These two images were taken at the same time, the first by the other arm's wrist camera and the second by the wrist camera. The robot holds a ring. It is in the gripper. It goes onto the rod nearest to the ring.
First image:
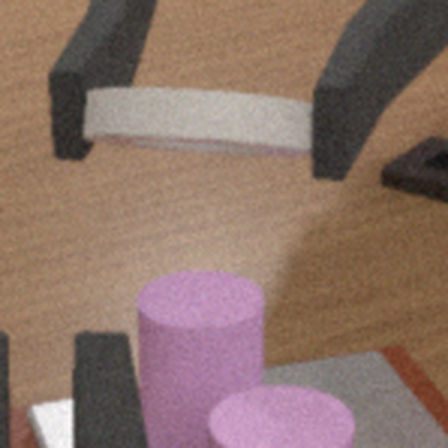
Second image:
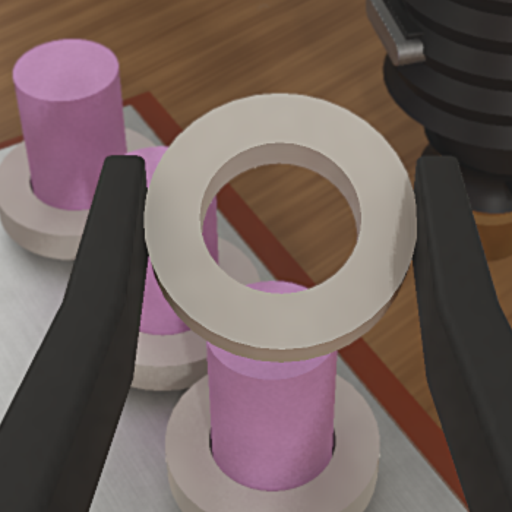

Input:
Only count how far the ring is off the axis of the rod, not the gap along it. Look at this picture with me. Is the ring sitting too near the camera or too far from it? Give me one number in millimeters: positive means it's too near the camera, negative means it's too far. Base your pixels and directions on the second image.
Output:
+4.5 mm

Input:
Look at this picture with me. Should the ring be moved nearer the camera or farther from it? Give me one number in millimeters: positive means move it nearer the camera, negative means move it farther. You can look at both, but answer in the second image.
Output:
-4.5 mm

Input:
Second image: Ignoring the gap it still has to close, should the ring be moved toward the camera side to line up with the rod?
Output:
No

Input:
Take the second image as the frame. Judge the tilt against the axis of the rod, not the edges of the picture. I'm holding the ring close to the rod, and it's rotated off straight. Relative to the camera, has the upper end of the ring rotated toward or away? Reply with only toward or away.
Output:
toward

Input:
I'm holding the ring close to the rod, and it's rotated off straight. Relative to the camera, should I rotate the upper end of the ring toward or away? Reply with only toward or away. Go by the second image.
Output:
away

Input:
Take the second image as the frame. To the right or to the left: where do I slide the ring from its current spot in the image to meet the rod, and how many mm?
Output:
To the left, 1.1 mm

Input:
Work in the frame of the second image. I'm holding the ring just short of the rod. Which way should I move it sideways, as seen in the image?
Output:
Left.
